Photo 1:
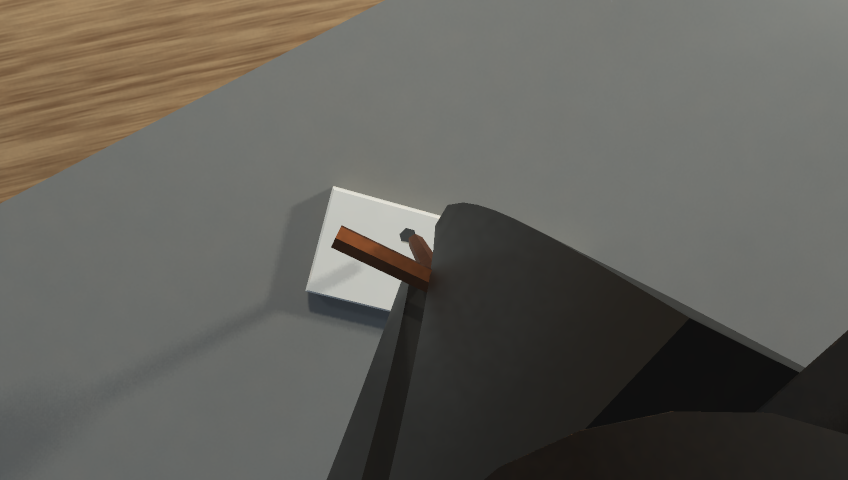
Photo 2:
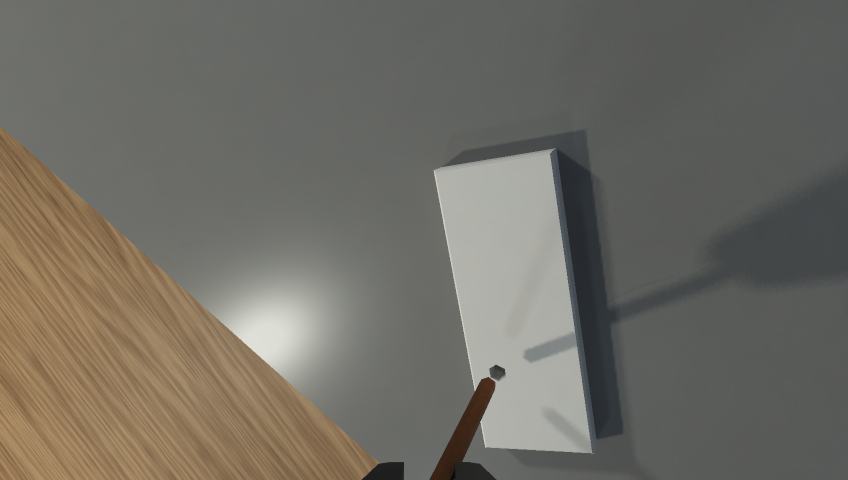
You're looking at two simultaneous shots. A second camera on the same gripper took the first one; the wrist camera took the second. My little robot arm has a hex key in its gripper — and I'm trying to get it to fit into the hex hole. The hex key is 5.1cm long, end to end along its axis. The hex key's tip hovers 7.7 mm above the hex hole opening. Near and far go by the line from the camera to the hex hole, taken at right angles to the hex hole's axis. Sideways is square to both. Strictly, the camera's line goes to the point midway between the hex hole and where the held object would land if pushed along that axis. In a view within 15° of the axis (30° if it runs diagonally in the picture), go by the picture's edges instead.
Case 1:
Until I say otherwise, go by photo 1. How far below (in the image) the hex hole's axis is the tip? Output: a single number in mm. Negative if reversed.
+0.2
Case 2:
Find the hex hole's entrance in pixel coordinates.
(407, 236)
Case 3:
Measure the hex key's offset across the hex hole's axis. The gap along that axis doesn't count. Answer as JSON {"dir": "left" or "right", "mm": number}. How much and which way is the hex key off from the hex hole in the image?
{"dir": "right", "mm": 1.2}
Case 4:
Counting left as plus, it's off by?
-1.2 mm
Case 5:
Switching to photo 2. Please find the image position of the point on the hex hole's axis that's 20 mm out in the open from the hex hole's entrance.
(475, 417)
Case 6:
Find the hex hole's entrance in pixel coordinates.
(497, 373)
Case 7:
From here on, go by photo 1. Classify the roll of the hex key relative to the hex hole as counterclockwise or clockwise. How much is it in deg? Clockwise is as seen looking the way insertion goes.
Clockwise, 11 deg
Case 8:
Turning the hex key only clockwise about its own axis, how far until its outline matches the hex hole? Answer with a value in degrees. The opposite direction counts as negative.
-11
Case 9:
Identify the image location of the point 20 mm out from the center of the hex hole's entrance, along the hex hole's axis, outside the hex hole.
(415, 248)
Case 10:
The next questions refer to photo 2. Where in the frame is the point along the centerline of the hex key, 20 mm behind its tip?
(463, 435)
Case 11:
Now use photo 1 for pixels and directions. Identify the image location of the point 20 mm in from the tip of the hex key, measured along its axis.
(423, 254)
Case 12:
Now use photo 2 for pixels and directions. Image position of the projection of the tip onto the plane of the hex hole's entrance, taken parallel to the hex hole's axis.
(496, 368)
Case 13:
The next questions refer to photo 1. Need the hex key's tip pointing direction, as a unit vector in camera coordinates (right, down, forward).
[-0.10, -0.14, 0.98]
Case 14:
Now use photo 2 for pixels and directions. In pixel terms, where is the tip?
(488, 383)
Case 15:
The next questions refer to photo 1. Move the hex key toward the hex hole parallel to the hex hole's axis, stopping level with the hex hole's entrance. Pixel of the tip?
(412, 237)
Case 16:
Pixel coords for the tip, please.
(415, 241)
